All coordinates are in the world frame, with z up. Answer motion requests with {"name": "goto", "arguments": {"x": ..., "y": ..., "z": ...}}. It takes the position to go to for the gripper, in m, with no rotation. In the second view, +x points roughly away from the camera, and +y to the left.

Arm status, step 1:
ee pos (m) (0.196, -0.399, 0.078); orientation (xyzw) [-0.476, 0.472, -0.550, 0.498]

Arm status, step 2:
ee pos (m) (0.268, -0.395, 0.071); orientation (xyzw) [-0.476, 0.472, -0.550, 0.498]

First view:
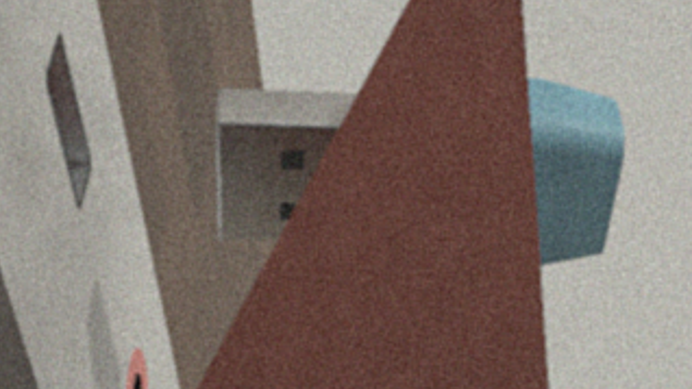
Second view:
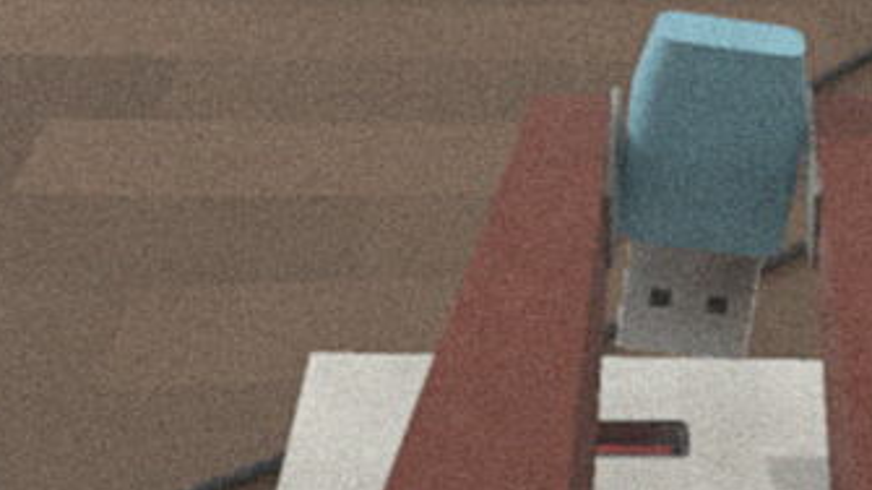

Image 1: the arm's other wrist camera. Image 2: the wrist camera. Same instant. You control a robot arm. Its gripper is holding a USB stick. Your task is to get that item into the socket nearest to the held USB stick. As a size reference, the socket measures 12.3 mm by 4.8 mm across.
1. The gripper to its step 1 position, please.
{"name": "goto", "arguments": {"x": 0.196, "y": -0.399, "z": 0.078}}
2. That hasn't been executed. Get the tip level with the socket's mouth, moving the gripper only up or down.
{"name": "goto", "arguments": {"x": 0.268, "y": -0.395, "z": 0.061}}
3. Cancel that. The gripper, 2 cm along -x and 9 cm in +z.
{"name": "goto", "arguments": {"x": 0.248, "y": -0.395, "z": 0.161}}
